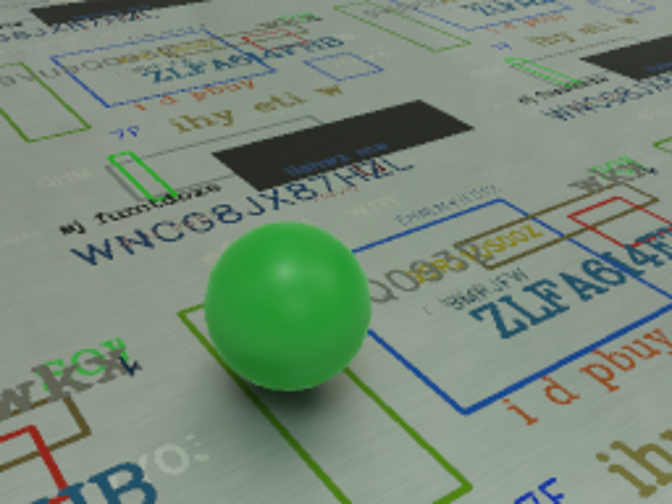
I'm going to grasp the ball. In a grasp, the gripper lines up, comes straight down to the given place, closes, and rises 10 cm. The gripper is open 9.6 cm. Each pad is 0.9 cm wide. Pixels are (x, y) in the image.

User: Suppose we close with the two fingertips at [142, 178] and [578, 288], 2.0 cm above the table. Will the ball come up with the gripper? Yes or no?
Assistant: No
